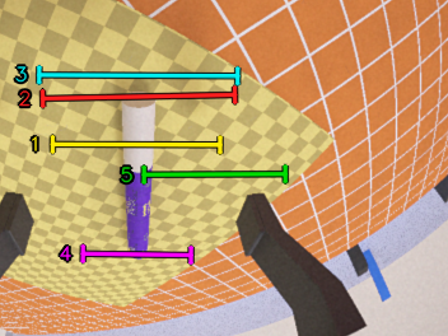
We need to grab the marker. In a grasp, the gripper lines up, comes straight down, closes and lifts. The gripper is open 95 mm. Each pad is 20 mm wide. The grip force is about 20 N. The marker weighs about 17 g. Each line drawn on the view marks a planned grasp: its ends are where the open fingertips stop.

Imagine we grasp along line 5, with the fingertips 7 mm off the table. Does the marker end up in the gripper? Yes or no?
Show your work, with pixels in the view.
Open fingertips: (144, 174) and (285, 174)
Way in: a finger hits the marker at (138, 196).
Answer: No
